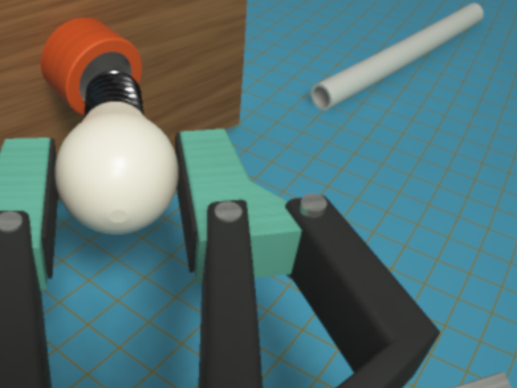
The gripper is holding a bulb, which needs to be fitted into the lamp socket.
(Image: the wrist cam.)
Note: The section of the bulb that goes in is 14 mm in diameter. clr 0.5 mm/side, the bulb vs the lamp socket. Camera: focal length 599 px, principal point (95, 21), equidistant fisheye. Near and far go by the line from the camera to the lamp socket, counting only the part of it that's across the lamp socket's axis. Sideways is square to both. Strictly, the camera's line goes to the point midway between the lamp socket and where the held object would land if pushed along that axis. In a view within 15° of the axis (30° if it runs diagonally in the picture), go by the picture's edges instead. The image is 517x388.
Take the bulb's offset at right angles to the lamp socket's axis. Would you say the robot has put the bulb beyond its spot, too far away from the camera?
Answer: Yes
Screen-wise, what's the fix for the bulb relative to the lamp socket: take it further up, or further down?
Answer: Take it further up on the screen.
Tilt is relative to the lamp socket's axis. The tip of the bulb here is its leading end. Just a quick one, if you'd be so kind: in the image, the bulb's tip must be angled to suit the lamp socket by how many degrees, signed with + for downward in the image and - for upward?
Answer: +24°
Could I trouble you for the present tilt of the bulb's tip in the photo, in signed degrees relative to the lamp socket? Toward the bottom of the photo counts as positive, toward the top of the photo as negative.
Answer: -24°
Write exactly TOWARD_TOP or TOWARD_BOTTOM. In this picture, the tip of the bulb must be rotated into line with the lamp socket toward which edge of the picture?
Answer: TOWARD_BOTTOM
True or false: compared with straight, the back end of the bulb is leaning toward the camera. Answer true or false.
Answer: true
